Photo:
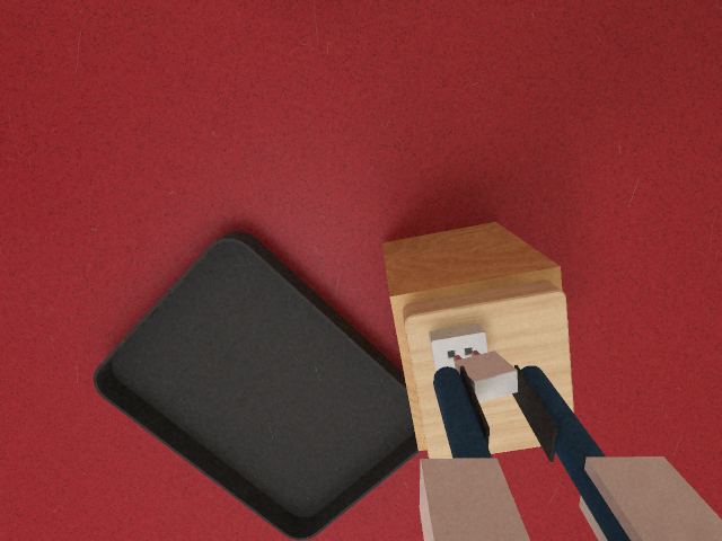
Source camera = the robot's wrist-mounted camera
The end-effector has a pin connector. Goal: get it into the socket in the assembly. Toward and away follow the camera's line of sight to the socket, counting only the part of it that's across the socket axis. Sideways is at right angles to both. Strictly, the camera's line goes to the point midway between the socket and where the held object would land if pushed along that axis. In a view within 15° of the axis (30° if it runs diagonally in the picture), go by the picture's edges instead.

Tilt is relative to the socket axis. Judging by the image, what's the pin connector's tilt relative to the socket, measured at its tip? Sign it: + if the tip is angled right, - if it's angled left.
-12.3°
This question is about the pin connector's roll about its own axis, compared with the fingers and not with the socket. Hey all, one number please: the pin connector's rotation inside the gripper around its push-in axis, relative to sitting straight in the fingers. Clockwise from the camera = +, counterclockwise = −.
-8.2°
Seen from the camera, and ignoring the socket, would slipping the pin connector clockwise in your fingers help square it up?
Yes
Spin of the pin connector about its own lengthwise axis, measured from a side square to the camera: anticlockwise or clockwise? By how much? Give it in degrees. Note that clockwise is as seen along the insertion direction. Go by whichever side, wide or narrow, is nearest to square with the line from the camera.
Clockwise, 34.7°
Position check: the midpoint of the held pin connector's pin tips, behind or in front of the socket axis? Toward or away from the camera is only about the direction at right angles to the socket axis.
In front
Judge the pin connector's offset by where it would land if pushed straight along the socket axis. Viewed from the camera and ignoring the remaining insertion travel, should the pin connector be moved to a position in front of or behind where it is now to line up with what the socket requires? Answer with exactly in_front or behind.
behind
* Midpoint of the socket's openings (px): (460, 353)
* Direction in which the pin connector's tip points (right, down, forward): [-0.20, -0.24, 0.95]
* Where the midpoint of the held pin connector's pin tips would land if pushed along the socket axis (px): (455, 333)
